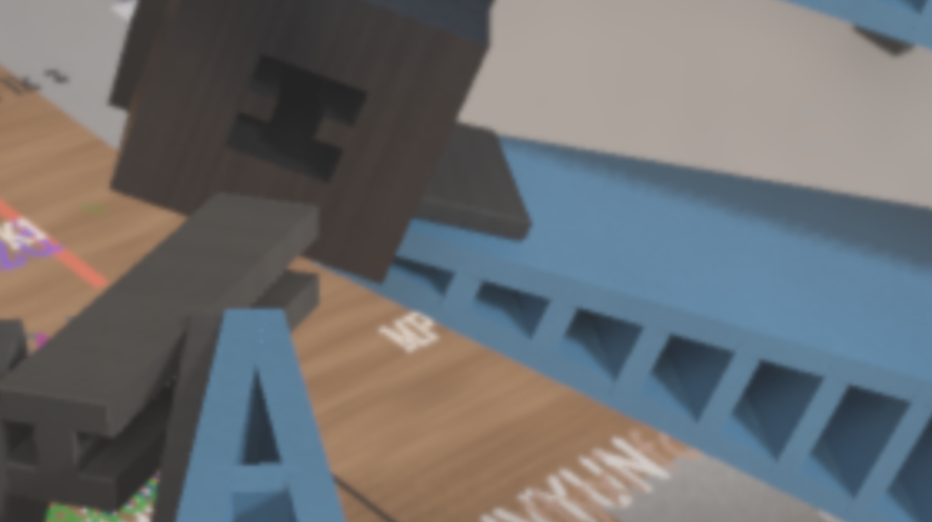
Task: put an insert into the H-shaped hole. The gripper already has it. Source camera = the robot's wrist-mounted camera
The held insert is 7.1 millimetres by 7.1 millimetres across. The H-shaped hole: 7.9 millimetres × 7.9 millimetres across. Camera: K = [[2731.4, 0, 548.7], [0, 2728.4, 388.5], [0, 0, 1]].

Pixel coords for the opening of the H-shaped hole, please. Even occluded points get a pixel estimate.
[296, 119]
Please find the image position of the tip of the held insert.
[269, 247]
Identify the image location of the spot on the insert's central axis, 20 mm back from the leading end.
[142, 368]
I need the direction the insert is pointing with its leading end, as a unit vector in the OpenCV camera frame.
[0.30, -0.41, 0.86]
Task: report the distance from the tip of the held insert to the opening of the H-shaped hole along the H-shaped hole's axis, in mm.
13
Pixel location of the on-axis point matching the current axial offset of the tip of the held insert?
[283, 210]
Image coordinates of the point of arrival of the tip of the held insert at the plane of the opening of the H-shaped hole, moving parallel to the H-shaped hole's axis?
[283, 155]
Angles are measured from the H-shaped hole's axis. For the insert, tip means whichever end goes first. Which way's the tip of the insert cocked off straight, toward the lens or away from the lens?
Away
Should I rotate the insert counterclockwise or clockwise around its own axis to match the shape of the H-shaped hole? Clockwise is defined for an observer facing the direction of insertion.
Clockwise
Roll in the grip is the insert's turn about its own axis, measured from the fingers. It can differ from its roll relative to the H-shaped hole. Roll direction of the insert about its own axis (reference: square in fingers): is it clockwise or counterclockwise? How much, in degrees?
2° clockwise
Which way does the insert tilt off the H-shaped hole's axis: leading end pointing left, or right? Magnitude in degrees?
19° right
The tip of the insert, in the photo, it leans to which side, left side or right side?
right
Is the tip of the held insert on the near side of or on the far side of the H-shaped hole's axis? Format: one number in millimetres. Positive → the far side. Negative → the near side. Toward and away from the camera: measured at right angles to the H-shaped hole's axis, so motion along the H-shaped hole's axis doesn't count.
3
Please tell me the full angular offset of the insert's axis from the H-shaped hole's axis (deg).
20
